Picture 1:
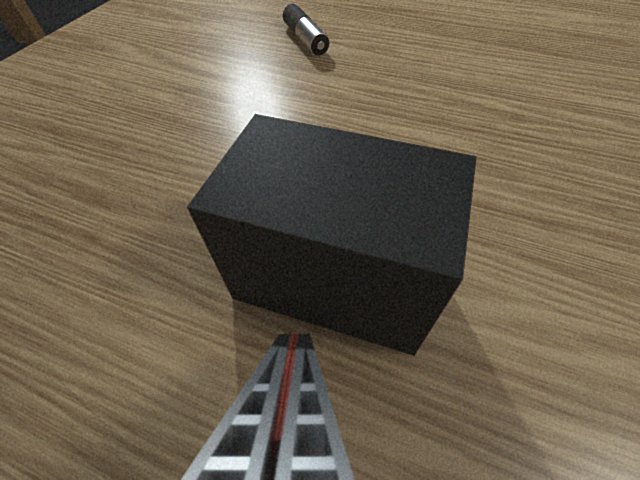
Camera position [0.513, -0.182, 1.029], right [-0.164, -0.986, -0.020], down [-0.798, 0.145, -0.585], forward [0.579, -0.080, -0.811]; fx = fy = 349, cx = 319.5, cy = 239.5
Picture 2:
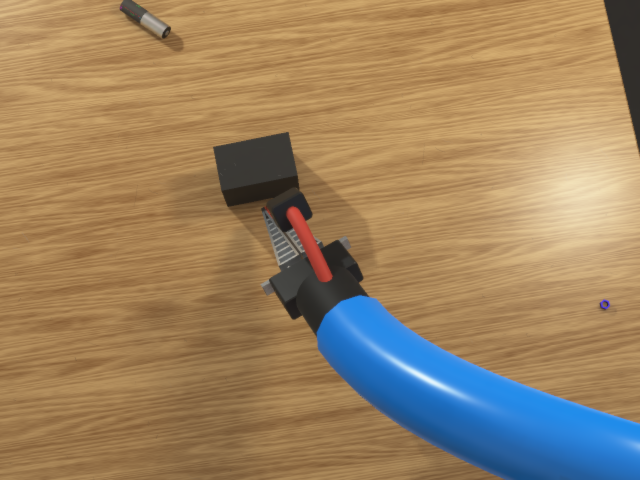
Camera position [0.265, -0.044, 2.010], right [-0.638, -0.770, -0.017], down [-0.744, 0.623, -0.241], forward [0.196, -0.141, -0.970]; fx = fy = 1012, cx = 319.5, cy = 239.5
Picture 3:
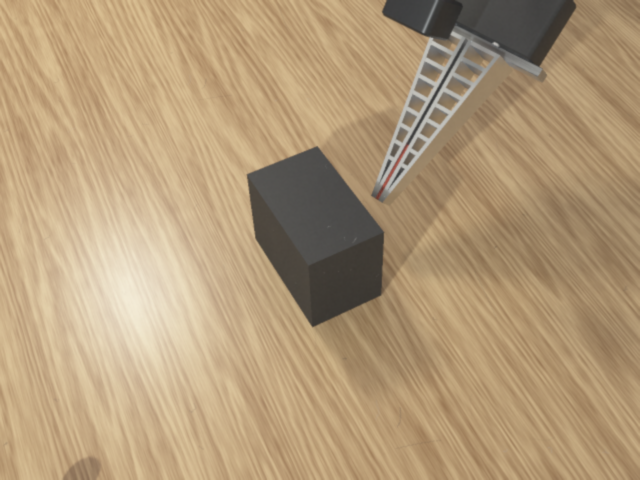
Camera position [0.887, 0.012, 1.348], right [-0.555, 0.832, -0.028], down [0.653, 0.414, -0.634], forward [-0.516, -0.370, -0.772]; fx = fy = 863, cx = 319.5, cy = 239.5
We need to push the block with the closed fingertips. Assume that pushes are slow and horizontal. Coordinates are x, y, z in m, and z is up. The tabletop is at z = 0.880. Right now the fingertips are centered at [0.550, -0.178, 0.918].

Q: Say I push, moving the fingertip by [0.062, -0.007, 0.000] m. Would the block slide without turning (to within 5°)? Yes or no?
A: No

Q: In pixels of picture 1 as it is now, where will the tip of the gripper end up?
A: [293, 205]

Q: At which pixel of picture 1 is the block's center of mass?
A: [336, 237]

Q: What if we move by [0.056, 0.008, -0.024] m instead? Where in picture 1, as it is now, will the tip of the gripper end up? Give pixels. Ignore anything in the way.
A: [266, 253]

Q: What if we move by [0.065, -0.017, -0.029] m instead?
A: [318, 235]

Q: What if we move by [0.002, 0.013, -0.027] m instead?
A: [265, 373]

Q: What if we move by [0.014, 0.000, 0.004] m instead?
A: [289, 306]

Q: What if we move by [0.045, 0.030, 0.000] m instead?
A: [204, 249]

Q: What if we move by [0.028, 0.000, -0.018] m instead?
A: [290, 298]

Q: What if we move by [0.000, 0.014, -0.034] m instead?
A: [265, 385]
